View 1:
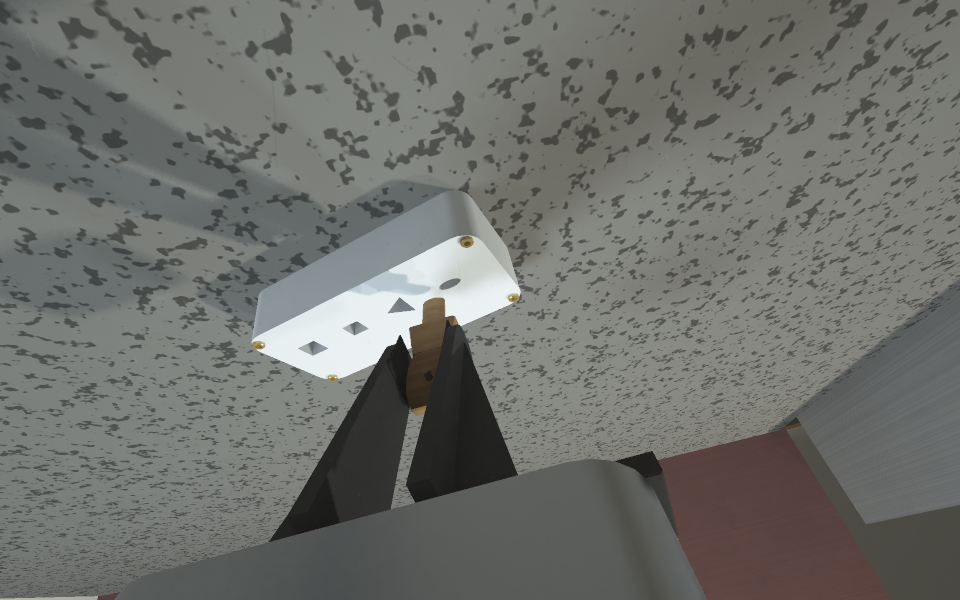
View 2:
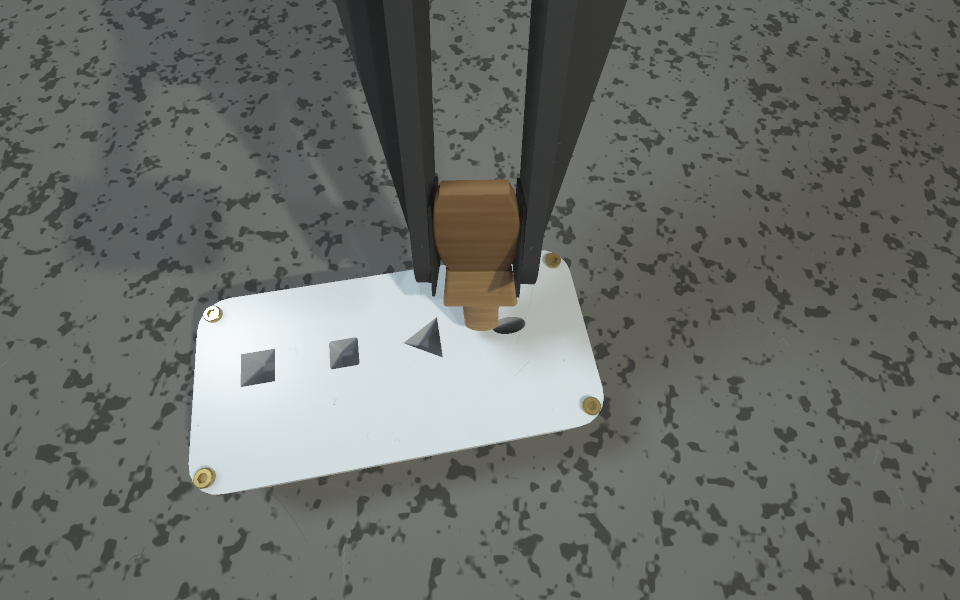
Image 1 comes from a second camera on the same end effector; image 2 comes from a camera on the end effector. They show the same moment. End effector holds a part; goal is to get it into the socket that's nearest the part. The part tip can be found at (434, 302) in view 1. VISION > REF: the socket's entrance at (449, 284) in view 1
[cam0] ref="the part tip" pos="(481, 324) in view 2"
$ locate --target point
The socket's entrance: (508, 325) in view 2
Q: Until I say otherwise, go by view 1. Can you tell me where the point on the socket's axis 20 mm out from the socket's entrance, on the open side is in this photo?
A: (455, 317)
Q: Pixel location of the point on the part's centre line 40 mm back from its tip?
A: (432, 366)
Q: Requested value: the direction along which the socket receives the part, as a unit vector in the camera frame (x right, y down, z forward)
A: [-0.18, -0.79, 0.59]
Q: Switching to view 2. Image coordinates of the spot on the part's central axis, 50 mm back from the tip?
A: (476, 219)
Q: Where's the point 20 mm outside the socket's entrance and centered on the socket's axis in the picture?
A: (513, 306)
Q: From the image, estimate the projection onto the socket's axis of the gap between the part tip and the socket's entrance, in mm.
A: 6.3 mm
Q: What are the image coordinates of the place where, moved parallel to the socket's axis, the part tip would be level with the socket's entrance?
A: (481, 329)
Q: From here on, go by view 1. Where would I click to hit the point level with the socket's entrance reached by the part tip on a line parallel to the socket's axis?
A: (432, 291)
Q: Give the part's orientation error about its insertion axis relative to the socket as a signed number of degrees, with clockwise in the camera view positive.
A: 10.7°
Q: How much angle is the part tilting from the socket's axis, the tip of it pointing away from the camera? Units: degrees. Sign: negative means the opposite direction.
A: 12.6
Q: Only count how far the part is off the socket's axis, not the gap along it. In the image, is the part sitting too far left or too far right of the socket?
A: Left
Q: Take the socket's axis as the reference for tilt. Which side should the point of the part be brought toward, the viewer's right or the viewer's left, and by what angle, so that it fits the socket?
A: The viewer's left, 6.0°
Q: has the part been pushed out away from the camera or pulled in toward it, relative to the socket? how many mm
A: pushed out away from the camera, 4.0 mm
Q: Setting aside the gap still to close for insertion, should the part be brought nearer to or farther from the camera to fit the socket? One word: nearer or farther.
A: nearer
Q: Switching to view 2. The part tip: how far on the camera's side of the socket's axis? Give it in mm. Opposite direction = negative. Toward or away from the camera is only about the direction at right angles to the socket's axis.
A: 3.2
